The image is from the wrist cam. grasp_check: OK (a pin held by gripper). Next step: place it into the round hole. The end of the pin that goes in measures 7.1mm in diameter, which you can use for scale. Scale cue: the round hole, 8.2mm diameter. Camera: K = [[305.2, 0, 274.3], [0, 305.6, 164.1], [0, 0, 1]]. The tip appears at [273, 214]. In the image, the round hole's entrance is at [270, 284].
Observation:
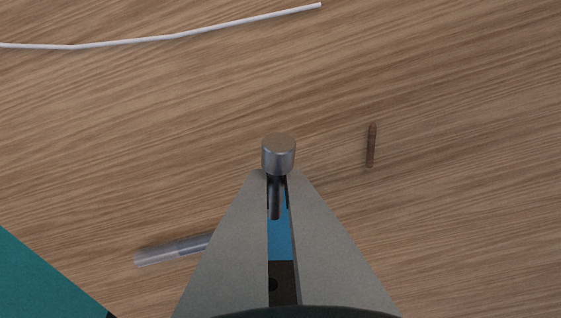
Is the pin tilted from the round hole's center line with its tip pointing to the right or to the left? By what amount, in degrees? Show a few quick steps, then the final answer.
Tip at [273, 214]
30 mm back along its center line: [276, 170]
If it were straight, that would be at [275, 165]
The difference has a component of 1.7 px to the right
At about 2.33 px/mm, that's 1.7 / 2.33 = 0.7 mm
Its tail end leans asin(0.7 / 30) = 1° that way, so its tip points to the left
So: 1 deg left

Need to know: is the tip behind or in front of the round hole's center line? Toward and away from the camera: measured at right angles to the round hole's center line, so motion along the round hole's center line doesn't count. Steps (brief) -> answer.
Tip at [273, 214], round hole at [270, 284]
Gap along the axis ≈ 38.5 mm
Pushed straight in, it lands at [272, 263]
Its miss has a component of 21.5 px away from the viewer
Scale that way ≈ 1.6 px/mm
Offset = 21.5 / 1.6 = 13.4 mm
So: behind

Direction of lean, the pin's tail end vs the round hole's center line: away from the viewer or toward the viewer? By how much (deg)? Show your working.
Tip at [273, 214]
30 mm back along its center line: [276, 170]
If it were straight, that would be at [275, 165]
The difference has a component of 5.2 px toward the viewer
At about 1.39 px/mm, that's 5.2 / 1.39 = 3.7 mm
Its tail end leans asin(3.7 / 30) = 7° that way, so its tip points away from the viewer
So: 7 deg toward
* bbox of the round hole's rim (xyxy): [262, 277, 278, 291]
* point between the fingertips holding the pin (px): [275, 172]
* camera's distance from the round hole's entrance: 17.4 cm
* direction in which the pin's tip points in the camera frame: [-0.04, 0.73, 0.68]
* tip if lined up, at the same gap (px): [271, 235]
